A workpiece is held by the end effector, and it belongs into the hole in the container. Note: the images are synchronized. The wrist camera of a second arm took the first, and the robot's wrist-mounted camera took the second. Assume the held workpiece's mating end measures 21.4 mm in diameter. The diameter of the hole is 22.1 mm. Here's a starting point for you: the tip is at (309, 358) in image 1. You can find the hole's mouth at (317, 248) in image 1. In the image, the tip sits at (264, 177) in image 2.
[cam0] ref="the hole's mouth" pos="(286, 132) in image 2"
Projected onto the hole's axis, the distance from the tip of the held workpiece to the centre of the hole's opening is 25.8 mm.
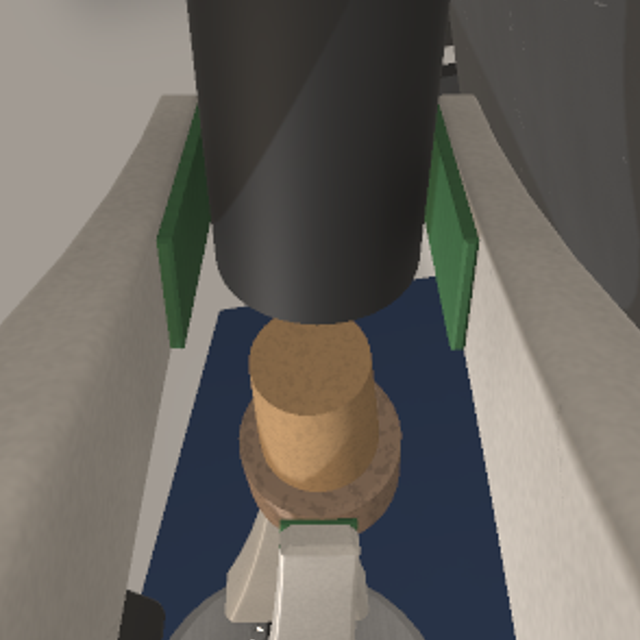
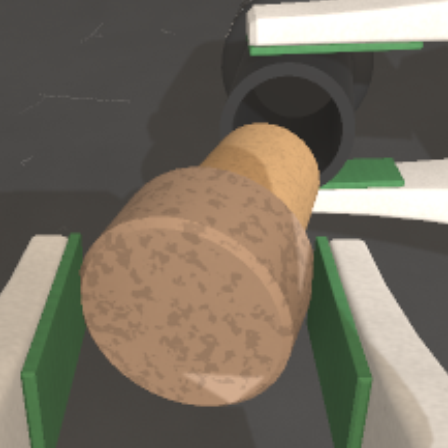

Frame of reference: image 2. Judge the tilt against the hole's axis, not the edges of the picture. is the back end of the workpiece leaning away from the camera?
yes

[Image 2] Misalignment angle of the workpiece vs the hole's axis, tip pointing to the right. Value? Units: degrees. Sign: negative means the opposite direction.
10

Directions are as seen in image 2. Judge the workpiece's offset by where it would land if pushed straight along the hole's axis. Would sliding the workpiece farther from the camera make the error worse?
No

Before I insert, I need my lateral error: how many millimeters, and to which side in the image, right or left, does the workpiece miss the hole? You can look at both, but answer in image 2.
2.6 mm, left

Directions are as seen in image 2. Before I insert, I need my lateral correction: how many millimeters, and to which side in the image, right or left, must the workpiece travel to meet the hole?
2.6 mm, right
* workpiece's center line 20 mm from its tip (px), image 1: (316, 414)
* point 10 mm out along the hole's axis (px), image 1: (317, 300)
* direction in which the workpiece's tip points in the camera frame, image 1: [-0.06, -0.62, -0.78]
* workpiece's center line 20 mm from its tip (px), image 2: (231, 234)
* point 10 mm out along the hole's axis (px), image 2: (283, 151)
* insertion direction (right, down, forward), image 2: [0.15, -0.59, 0.79]
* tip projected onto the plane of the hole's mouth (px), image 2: (274, 126)
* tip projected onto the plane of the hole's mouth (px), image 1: (308, 235)

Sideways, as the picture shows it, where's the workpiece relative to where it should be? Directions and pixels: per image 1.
Too far left

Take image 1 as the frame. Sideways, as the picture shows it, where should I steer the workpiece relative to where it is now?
Further right
